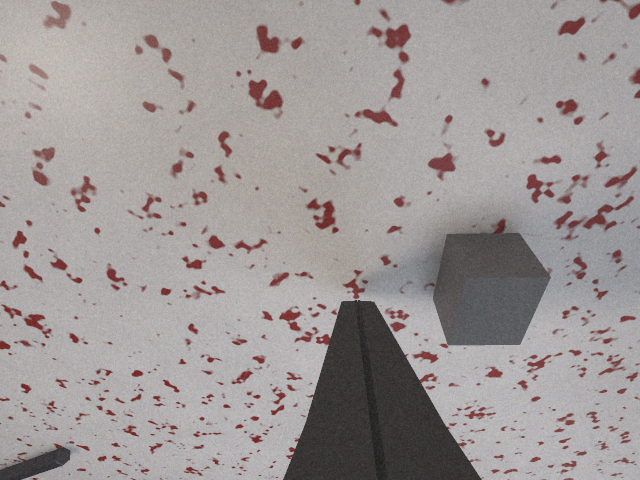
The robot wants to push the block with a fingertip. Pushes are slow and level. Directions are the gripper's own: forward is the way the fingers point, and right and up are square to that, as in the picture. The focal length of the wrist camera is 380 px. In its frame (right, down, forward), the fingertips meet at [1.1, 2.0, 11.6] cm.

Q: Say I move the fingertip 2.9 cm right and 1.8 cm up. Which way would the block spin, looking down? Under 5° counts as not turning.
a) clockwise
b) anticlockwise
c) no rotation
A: a

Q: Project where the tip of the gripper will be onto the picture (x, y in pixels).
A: [464, 261]

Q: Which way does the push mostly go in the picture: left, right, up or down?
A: right

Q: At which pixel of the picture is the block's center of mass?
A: [483, 289]

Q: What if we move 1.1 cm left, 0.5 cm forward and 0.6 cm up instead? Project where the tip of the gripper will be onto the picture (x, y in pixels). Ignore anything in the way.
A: [319, 281]
